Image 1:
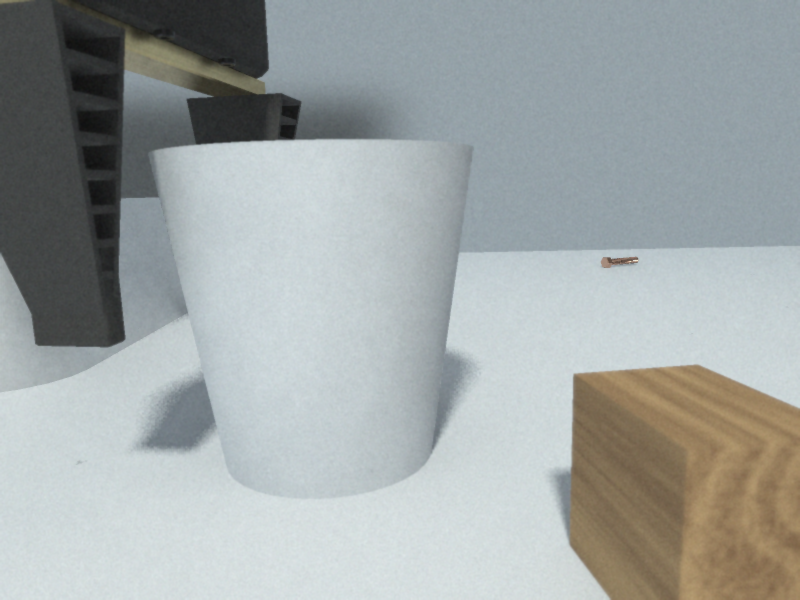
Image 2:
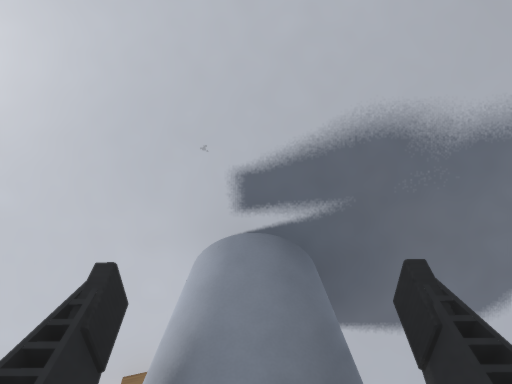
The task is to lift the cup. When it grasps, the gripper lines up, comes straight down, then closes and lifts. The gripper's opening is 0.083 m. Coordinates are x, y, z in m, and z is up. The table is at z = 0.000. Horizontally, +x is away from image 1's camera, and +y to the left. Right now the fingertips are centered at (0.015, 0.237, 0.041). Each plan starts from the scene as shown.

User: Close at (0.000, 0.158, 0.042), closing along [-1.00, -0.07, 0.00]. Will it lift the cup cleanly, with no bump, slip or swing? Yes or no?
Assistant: No

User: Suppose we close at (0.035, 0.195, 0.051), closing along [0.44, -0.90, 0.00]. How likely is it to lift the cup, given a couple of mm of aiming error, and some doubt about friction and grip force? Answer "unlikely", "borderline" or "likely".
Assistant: unlikely

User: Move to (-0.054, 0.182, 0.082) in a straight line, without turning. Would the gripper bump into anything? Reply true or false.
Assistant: true

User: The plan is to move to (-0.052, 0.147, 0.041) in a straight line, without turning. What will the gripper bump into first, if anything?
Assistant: The cup
